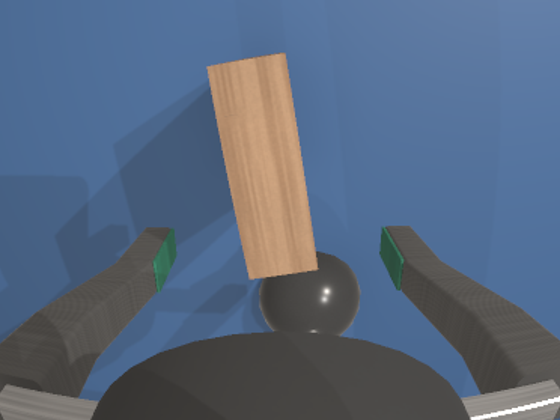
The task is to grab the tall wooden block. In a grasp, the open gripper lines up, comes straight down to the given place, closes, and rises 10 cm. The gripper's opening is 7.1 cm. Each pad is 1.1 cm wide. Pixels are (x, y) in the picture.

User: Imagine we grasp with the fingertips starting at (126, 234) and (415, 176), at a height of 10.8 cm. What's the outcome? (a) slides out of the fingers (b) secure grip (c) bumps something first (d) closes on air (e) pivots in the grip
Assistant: d
